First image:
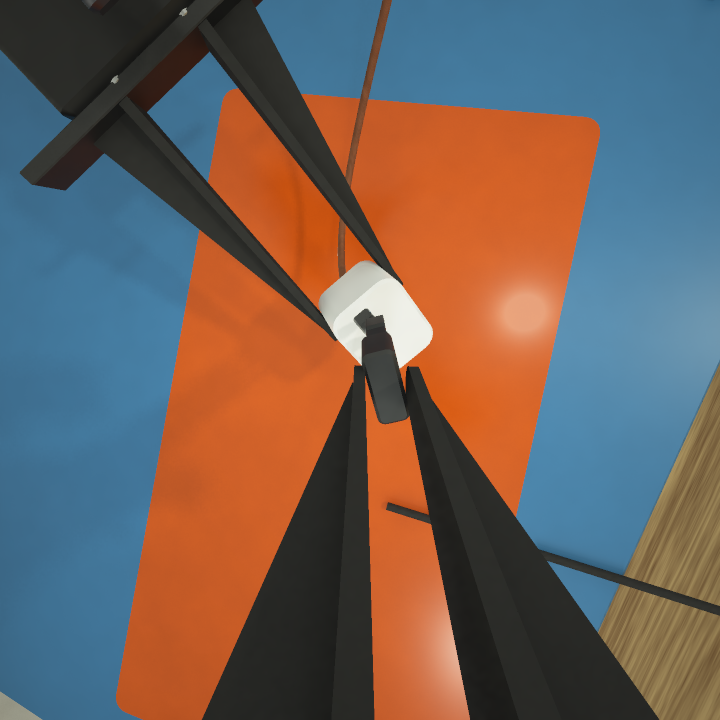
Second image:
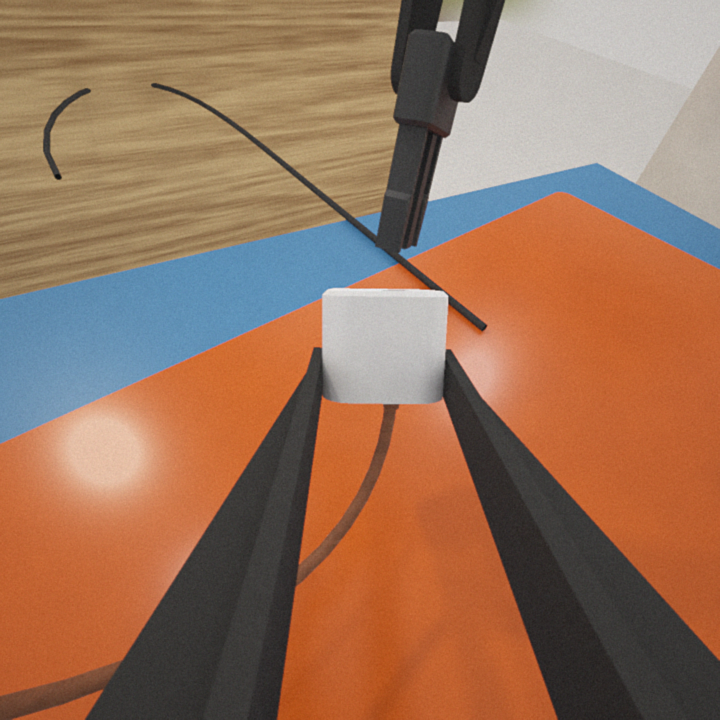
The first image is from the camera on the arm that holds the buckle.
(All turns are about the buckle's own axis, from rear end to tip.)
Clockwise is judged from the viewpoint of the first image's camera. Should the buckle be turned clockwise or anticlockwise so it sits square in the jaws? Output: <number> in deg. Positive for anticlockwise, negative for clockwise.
-16
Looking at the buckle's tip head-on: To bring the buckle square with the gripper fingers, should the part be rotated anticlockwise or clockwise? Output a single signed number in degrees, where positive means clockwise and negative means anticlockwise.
-16
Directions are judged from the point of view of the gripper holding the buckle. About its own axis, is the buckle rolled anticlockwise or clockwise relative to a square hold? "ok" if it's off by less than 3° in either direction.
anticlockwise
